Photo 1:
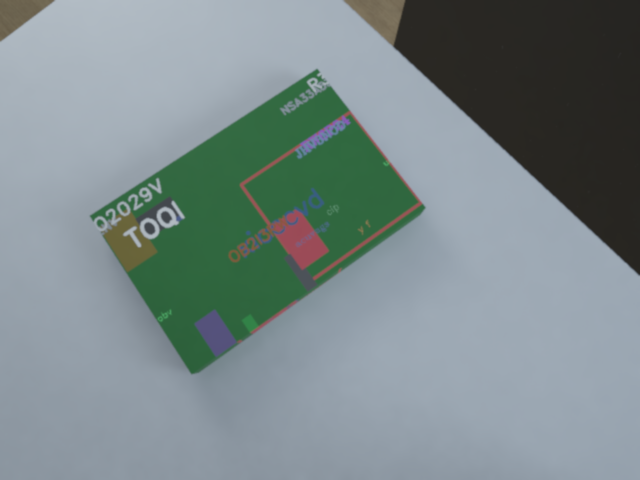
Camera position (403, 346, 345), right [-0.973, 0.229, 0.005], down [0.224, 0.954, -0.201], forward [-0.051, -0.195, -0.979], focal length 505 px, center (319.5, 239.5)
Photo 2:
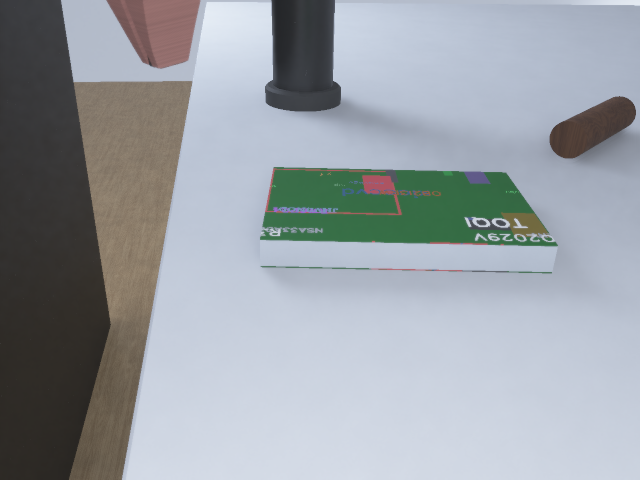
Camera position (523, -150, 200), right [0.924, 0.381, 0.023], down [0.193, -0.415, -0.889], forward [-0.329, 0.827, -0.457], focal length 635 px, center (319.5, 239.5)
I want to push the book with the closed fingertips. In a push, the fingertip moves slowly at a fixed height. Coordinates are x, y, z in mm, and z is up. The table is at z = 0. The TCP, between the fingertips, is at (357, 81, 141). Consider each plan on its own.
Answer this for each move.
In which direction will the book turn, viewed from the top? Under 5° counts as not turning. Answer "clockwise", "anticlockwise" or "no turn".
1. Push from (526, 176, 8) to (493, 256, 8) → anticlockwise
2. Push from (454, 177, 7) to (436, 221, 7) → no turn
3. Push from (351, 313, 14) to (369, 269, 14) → anticlockwise
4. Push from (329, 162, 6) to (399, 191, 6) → anticlockwise
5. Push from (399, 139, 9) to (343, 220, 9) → clockwise
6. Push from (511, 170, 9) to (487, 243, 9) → anticlockwise
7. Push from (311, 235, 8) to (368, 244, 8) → no turn
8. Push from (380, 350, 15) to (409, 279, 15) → no turn
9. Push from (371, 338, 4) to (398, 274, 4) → anticlockwise
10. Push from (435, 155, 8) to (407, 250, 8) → clockwise
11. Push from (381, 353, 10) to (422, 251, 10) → no turn
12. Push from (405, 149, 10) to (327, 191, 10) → clockwise
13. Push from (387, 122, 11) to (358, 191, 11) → clockwise
